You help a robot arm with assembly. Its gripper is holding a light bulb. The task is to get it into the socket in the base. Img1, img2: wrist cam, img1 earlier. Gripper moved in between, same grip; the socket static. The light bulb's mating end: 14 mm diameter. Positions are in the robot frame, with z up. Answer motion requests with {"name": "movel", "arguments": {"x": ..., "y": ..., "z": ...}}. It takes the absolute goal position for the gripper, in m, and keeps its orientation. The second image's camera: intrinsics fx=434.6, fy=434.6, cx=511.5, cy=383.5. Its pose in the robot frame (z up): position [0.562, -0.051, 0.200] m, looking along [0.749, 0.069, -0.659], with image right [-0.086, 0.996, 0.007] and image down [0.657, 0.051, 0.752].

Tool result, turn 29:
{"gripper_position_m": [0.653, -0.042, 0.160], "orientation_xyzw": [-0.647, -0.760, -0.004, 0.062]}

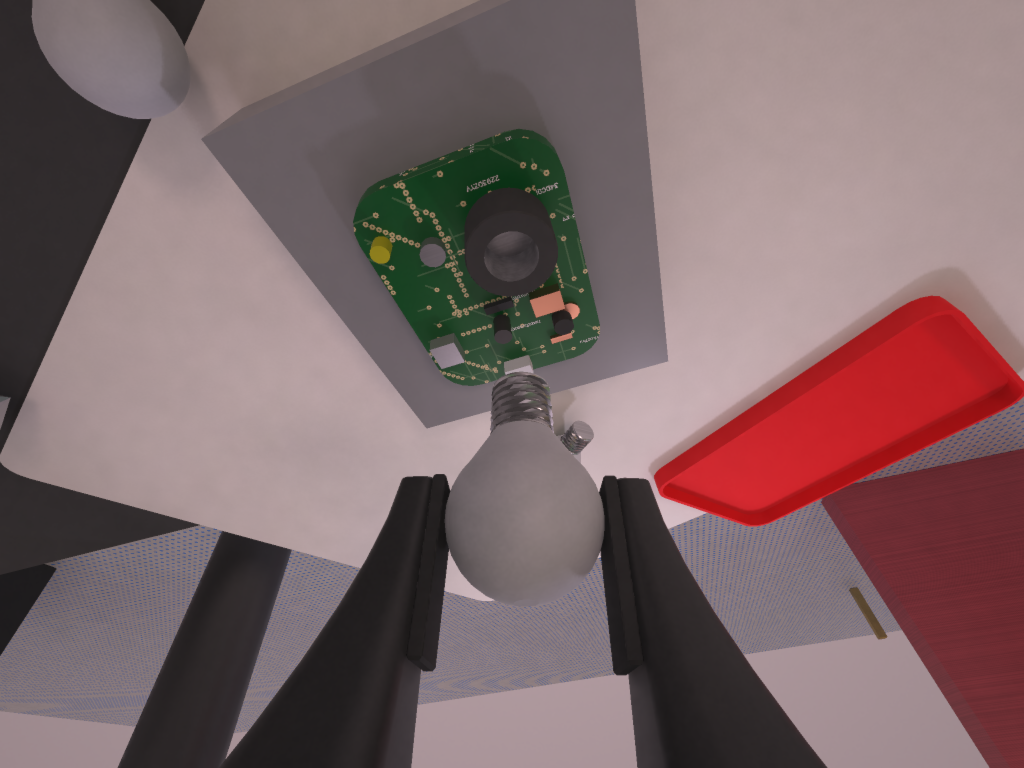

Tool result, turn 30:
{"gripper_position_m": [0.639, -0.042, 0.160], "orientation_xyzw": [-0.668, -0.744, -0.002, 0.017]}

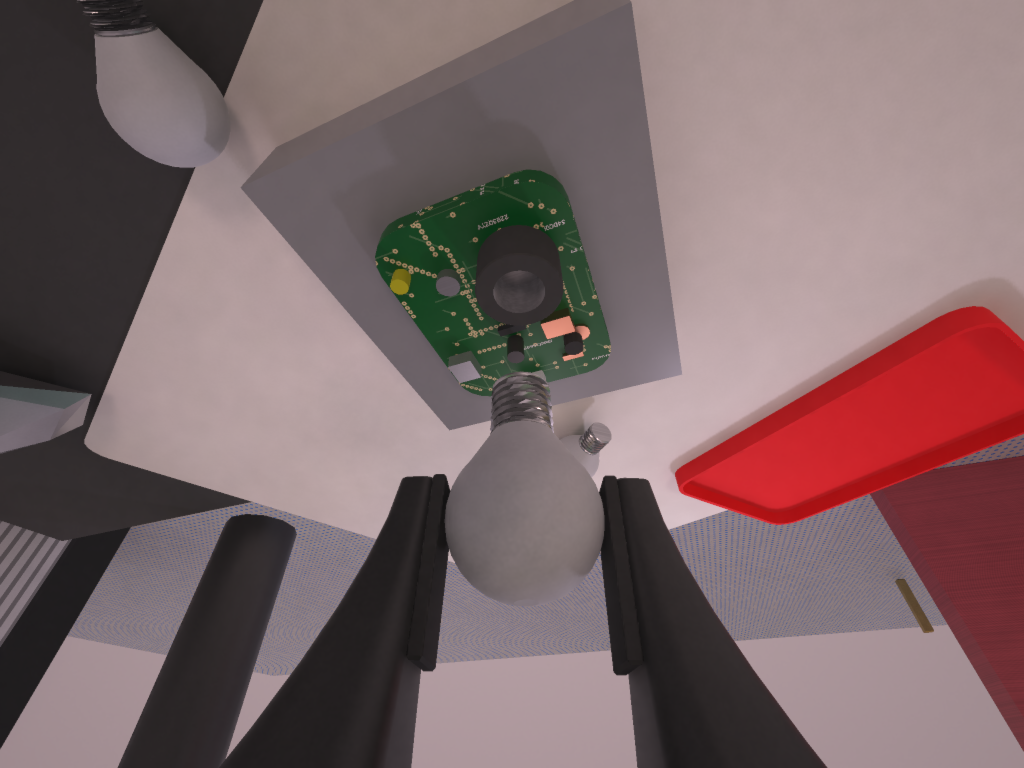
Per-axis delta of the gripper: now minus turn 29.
[-0.014, 0.000, 0.000]
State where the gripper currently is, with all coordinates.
[0.639, -0.042, 0.160]
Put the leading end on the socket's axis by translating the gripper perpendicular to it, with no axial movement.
{"name": "movel", "arguments": {"x": 0.639, "y": -0.042, "z": 0.160}}
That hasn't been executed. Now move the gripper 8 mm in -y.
{"name": "movel", "arguments": {"x": 0.639, "y": -0.050, "z": 0.160}}
